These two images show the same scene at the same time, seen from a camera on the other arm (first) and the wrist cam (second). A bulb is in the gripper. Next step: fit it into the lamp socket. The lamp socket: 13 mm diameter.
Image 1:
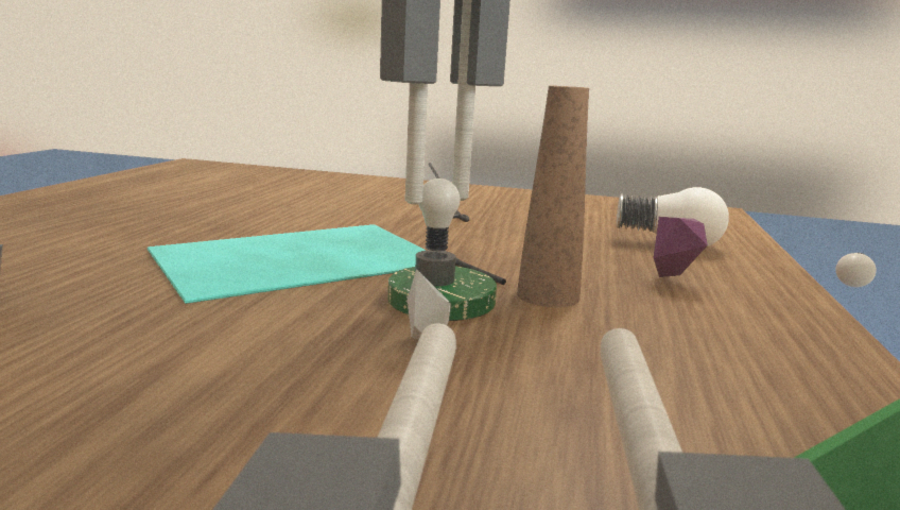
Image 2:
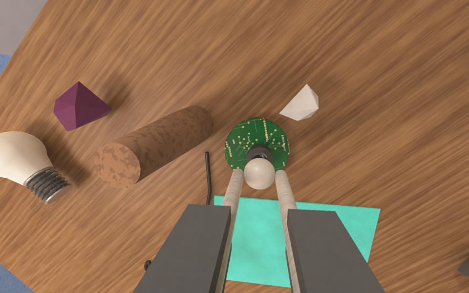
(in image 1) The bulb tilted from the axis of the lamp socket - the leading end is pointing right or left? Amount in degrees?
0°
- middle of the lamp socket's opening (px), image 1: (435, 255)
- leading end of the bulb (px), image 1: (436, 248)
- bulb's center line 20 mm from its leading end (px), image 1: (438, 209)
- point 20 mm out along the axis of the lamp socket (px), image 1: (437, 217)
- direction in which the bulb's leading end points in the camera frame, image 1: [-0.06, 0.96, 0.27]
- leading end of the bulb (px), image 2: (259, 161)
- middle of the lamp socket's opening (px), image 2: (259, 159)
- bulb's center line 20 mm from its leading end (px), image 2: (259, 170)
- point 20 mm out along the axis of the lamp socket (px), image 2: (259, 168)
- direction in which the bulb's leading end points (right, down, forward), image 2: [0.12, -0.26, 0.96]
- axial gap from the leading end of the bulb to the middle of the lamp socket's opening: 3.9 mm
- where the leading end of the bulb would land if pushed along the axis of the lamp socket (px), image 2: (259, 159)
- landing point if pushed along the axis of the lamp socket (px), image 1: (436, 255)
